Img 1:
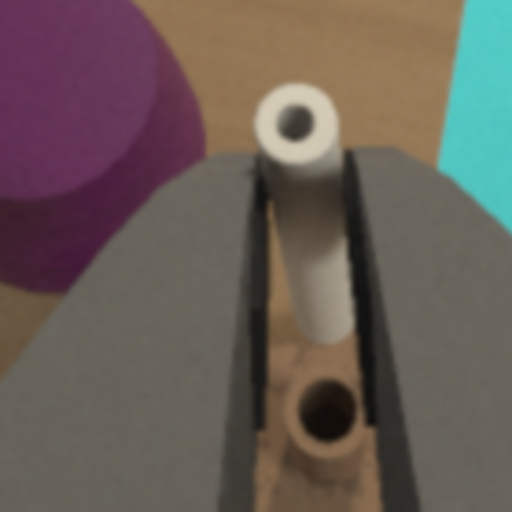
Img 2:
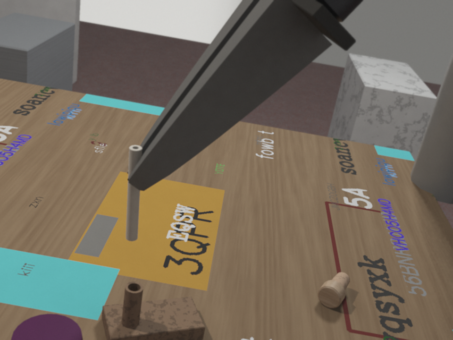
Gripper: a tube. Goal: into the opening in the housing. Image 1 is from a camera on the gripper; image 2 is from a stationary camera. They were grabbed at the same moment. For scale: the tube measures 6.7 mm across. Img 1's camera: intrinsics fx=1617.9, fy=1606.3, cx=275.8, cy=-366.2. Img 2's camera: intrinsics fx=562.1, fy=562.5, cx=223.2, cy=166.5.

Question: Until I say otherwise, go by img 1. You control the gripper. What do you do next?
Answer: Swing the tube's upper end 2.4° right and 2.9° down in the image, pivoting on its leading end. Move the tube 5 mm down in the image. Then slide it straight in.
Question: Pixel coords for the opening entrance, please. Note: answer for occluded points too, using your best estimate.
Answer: (327, 410)
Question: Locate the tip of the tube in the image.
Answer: (325, 311)
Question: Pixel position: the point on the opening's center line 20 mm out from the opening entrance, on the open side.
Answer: (327, 381)
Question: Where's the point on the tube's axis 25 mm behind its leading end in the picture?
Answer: (314, 242)
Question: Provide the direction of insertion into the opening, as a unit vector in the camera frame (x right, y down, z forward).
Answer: [0.03, 0.57, 0.82]
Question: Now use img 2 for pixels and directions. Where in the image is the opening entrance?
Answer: (134, 287)
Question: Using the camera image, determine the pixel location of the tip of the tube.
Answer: (131, 237)
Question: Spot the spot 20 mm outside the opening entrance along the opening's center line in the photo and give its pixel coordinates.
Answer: (137, 259)
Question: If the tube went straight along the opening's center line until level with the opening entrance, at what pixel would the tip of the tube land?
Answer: (126, 287)
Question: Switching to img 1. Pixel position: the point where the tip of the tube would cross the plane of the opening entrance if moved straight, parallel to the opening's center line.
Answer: (325, 371)
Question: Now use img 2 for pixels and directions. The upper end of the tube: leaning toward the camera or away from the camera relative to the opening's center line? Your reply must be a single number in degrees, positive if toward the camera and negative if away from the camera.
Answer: 2.5
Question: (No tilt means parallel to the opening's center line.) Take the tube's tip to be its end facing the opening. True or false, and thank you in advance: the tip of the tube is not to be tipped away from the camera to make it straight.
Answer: True
